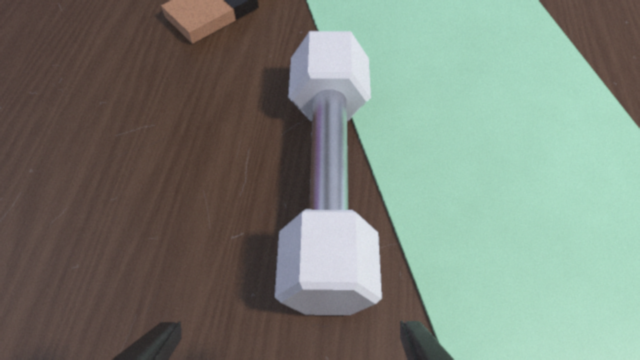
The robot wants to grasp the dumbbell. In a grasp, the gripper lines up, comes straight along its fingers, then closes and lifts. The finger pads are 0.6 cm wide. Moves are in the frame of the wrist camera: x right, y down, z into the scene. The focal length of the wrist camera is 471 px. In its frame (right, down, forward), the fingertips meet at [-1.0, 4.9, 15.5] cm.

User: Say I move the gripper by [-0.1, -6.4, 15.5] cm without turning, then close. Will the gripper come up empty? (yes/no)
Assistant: no

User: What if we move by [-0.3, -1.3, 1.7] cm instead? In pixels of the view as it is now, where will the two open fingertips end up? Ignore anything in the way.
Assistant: [187, 280] and [384, 280]

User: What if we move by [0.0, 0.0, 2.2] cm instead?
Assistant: [198, 311] and [390, 311]

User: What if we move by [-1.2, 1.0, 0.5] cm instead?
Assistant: [150, 355] and [362, 354]

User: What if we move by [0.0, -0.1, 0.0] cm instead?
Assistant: [181, 326] and [399, 326]

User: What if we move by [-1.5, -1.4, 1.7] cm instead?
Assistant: [153, 278] and [350, 277]

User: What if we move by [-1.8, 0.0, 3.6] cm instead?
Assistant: [163, 301] and [340, 301]

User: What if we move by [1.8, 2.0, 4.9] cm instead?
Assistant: [255, 340] and [422, 340]
